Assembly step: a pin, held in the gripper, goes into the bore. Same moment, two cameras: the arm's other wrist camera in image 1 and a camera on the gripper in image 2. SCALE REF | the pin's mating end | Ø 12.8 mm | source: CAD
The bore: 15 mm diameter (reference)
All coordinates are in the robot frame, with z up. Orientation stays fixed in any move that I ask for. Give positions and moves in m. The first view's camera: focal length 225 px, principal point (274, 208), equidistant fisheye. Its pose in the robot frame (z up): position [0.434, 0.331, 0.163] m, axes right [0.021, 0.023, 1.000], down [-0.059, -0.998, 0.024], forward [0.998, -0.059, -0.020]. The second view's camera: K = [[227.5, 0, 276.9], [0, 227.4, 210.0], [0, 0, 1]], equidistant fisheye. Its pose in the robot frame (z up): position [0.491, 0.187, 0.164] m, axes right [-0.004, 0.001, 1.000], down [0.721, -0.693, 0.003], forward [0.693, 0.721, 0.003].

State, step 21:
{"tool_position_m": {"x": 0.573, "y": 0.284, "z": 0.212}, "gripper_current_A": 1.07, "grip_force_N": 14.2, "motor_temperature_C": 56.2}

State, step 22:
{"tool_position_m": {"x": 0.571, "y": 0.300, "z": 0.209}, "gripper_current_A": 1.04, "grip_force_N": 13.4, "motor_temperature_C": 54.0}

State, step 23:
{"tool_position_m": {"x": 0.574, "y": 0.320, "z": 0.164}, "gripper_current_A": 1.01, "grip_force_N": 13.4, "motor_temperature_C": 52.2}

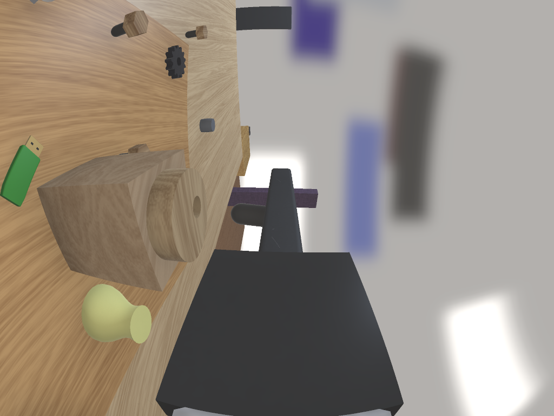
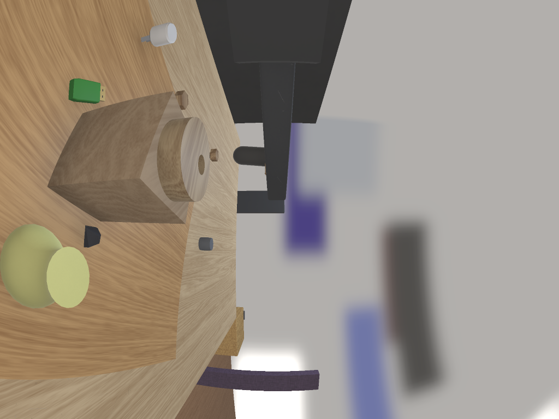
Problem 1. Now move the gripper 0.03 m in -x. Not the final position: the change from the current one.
{"x": -0.030, "y": 0.000, "z": 0.000}
